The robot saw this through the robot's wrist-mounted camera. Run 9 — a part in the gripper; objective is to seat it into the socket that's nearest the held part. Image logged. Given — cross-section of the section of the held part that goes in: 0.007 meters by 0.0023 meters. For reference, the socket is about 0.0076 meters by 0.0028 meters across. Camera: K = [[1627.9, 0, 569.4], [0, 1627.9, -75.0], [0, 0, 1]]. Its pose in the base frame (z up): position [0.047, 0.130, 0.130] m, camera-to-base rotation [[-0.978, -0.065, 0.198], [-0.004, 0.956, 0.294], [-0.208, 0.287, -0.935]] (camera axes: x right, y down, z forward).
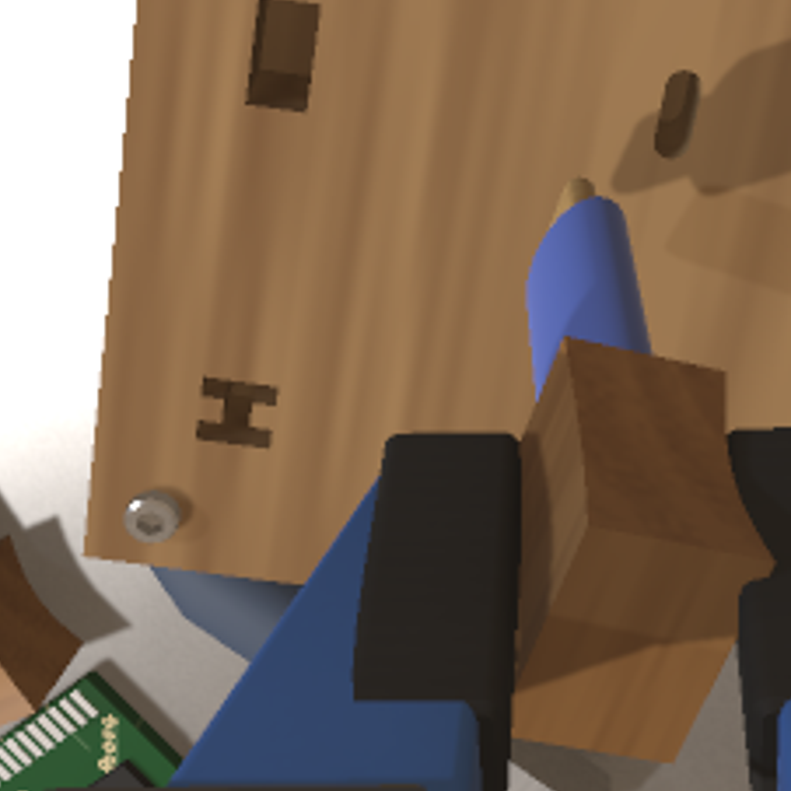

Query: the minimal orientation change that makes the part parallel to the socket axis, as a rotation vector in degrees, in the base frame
[5, 4, 1]

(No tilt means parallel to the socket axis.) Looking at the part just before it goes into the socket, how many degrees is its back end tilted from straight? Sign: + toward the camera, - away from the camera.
-5.7°

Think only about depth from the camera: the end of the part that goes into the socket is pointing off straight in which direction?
Toward the camera

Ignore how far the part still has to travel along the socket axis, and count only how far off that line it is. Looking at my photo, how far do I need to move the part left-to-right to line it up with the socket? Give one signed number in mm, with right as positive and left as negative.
+9.0 mm

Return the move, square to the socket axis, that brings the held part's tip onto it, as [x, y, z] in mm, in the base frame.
[-8.3, -5.9, -1.7]

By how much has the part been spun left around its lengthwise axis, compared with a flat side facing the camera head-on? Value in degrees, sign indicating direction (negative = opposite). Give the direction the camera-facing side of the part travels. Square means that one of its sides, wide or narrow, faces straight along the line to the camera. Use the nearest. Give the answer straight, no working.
-25.7

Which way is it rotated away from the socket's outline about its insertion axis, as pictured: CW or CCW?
CW

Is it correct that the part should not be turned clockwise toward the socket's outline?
Yes

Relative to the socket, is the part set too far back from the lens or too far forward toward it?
Too far back from the lens, 4.9 mm.

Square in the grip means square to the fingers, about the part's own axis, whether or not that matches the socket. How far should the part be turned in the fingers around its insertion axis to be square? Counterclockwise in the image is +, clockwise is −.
20.6°

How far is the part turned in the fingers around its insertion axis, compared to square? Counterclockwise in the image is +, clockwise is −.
-20.6°

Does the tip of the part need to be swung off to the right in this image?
Yes.

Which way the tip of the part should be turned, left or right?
It should be turned to the right.
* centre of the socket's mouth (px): [677, 115]
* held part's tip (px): [569, 213]
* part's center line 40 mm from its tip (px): [632, 649]
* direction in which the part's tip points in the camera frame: [-0.08, -0.42, 0.90]
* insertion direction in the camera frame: [-0.02, -0.33, 0.94]
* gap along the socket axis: 4.7 mm
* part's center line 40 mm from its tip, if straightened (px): [584, 596]
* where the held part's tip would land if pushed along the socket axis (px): [568, 183]
